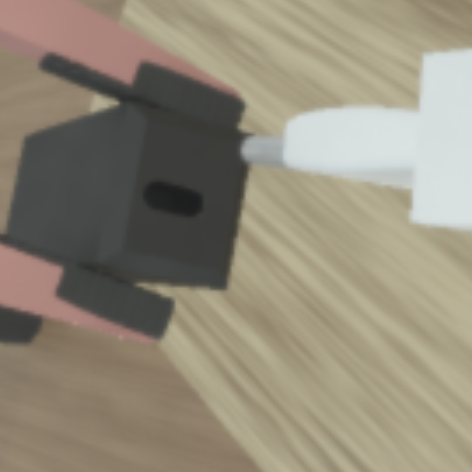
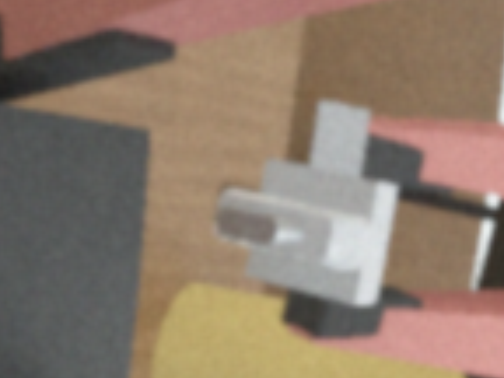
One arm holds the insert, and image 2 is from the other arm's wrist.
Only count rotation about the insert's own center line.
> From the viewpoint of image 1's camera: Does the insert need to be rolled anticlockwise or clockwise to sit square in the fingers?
Anticlockwise

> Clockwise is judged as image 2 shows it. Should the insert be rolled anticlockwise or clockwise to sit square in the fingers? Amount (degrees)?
5 degrees clockwise
